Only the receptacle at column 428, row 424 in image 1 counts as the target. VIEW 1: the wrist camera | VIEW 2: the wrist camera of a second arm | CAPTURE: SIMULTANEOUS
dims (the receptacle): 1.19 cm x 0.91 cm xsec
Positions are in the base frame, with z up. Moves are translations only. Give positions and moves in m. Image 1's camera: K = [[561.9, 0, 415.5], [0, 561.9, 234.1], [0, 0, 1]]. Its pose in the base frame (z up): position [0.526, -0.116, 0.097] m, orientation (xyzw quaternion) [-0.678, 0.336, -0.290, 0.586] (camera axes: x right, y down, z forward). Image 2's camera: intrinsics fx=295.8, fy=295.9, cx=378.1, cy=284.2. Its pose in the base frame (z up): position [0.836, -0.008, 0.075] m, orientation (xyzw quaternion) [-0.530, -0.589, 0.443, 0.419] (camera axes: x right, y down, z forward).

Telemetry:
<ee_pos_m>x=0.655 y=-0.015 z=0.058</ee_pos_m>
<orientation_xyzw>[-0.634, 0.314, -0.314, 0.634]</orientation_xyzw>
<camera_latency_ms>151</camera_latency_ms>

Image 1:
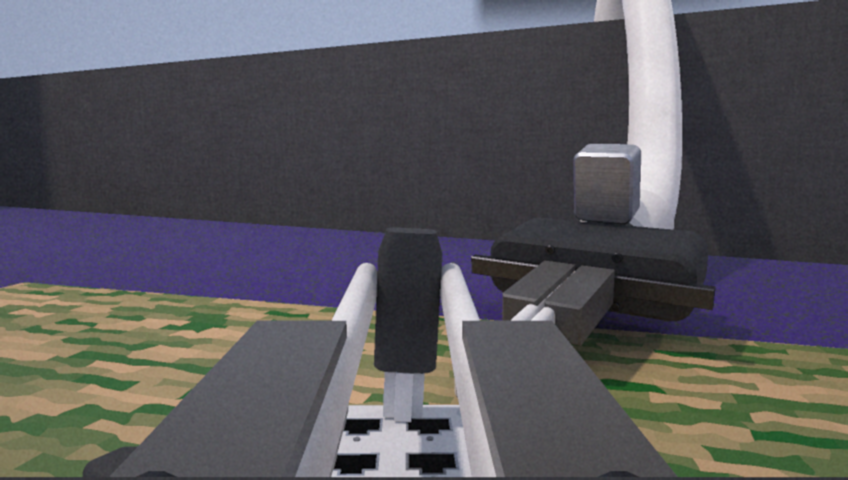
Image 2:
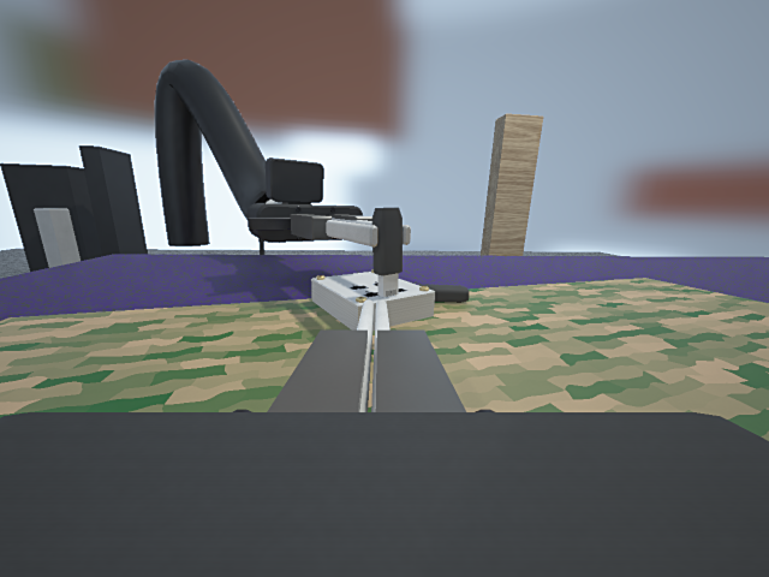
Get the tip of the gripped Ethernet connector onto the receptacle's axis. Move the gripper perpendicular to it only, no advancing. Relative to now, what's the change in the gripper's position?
x=0.000 y=-0.010 z=0.000
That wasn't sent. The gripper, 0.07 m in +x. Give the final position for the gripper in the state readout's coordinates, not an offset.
x=0.725 y=-0.015 z=0.058
